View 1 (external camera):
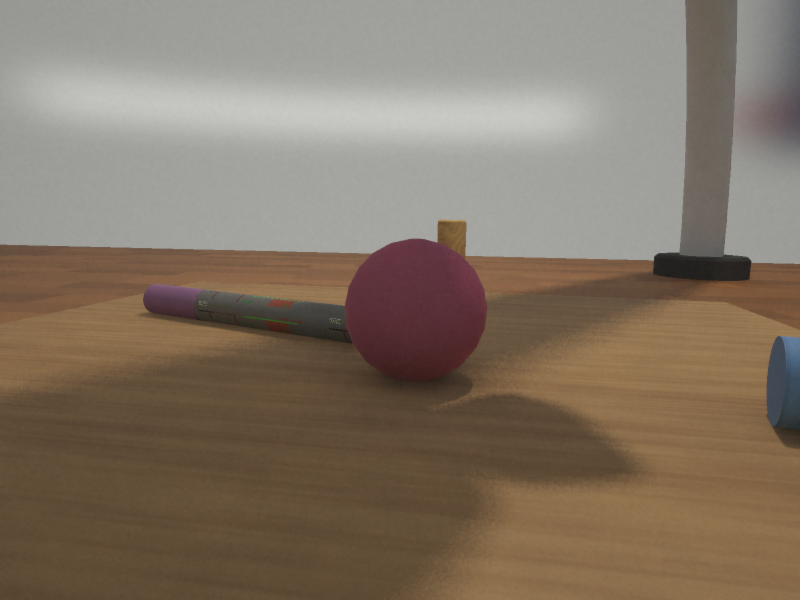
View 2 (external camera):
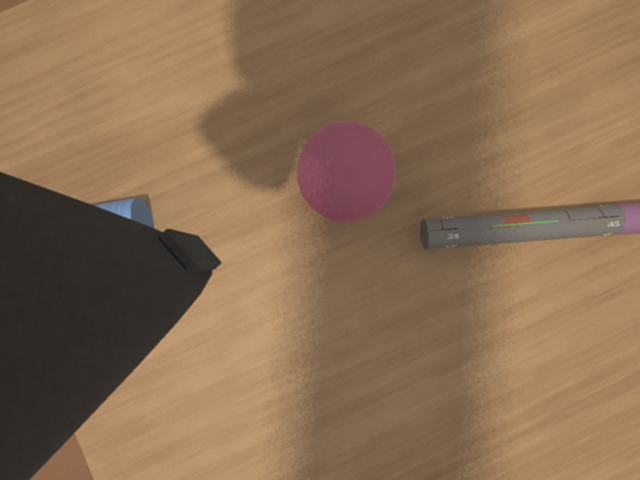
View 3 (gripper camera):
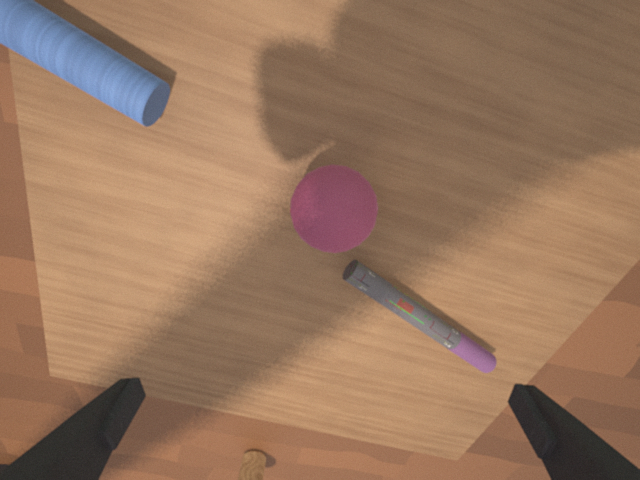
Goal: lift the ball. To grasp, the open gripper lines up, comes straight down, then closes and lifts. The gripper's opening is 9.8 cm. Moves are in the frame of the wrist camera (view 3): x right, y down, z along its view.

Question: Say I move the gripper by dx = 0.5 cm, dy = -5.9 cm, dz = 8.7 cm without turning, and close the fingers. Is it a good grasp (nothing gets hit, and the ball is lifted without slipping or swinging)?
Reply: Yes

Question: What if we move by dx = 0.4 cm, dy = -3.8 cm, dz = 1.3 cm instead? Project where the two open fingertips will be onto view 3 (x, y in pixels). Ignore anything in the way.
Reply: [179, 244] and [496, 247]

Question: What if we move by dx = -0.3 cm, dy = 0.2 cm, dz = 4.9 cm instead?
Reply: [200, 336] and [433, 340]

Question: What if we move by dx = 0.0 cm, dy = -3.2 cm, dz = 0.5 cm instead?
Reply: [152, 267] and [500, 270]

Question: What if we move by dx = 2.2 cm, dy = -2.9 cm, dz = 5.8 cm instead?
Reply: [263, 262] and [482, 264]

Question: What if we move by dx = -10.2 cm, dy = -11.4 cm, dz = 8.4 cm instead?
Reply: [38, 100] and [221, 100]

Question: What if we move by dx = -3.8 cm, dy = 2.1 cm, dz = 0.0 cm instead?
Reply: [3, 463] and [366, 471]

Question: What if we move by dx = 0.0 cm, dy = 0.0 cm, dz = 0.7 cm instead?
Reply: [157, 374] and [494, 379]
